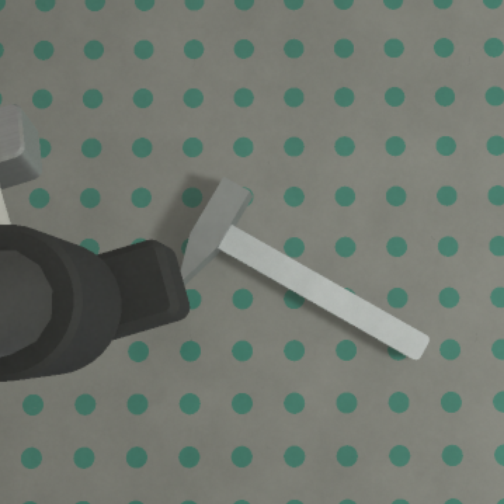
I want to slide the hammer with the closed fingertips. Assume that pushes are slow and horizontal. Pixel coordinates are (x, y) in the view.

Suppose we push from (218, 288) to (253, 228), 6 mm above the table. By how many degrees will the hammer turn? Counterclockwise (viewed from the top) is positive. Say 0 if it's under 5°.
41
